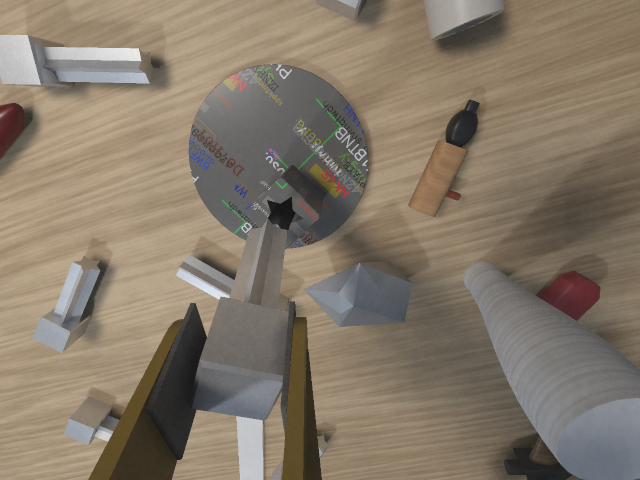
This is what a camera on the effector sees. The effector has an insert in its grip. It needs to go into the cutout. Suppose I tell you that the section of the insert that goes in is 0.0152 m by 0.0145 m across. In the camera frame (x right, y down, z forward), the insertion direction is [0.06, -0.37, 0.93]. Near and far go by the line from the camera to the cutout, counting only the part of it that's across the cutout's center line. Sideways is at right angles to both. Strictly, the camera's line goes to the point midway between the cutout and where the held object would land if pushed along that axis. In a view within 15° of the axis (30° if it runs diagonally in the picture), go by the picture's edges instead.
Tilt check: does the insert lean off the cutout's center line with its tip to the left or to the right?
left
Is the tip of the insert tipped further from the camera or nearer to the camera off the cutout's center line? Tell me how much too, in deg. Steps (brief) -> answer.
Tip at (268, 234)
50 mm back along its center line: (248, 333)
If it were straight, that would be at (229, 300)
The difference has a component of 24.0 px further from the camera
At about 2.98 px/mm, that's 24.0 / 2.98 = 8.1 mm
Its back end leans asin(8.1 / 50) = 9° that way, so its tip points nearer to the camera
So: 9° nearer
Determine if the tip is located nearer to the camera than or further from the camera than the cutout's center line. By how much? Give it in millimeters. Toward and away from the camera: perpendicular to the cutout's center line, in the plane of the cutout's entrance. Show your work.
Tip at (268, 234), cutout at (282, 214)
Gap along the axis ≈ 19.5 mm
Pushed straight in, it lands at (277, 219)
Its miss has a component of 6.7 px further from the camera
Scale that way ≈ 2.01 px/mm
Offset = 6.7 / 2.01 = 3.3 mm
So: 3.3 mm further
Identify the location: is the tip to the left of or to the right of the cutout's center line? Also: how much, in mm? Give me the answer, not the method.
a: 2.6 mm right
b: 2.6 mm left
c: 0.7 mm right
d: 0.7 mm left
d
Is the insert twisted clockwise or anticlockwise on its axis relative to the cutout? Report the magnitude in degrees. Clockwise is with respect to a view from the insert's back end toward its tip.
25° anticlockwise
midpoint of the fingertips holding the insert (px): (248, 329)
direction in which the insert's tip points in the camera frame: [-0.01, -0.58, 0.82]
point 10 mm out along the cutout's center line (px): (278, 221)
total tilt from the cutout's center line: 14°
